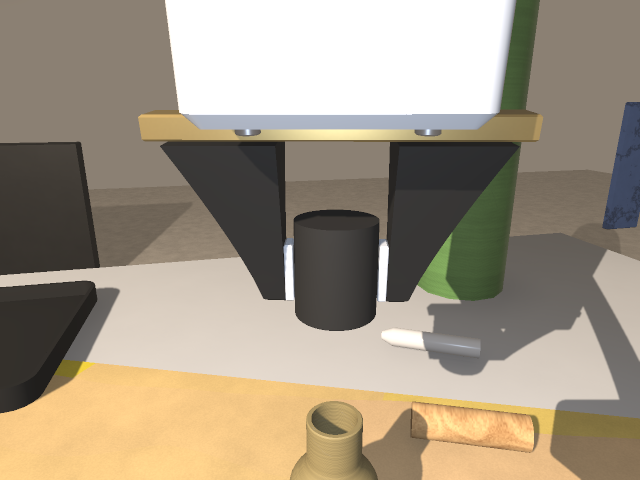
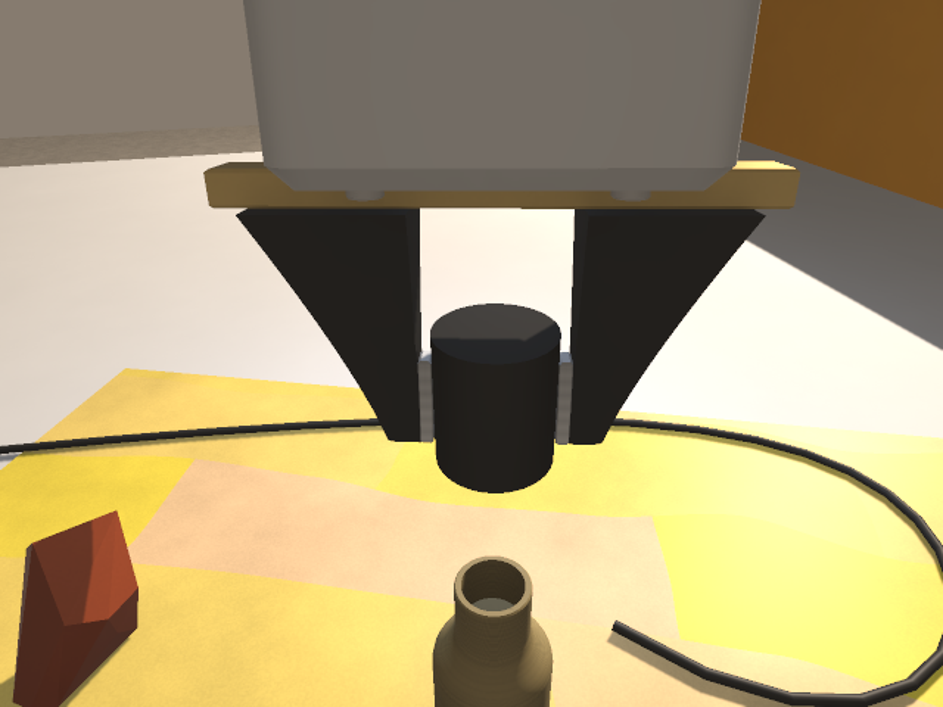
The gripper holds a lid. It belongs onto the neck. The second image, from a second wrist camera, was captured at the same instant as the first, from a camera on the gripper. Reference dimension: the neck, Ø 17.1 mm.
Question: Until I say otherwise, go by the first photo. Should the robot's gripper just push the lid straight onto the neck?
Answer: Yes. It's lined up and straight, so push it straight on.
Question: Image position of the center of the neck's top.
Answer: (334, 418)
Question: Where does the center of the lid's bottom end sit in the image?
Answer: (335, 312)
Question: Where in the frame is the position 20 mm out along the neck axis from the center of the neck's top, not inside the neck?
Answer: (335, 359)
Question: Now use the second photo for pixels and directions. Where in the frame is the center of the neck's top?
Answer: (493, 584)
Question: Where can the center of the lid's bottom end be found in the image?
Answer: (494, 454)
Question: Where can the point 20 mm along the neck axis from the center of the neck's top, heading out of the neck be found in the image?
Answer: (493, 515)
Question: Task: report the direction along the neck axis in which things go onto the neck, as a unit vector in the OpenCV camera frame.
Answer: [0.01, 0.87, 0.49]
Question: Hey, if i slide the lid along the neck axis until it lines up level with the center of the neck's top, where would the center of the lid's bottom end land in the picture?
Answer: (493, 583)
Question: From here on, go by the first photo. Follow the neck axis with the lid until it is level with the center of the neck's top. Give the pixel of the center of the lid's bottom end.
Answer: (334, 418)
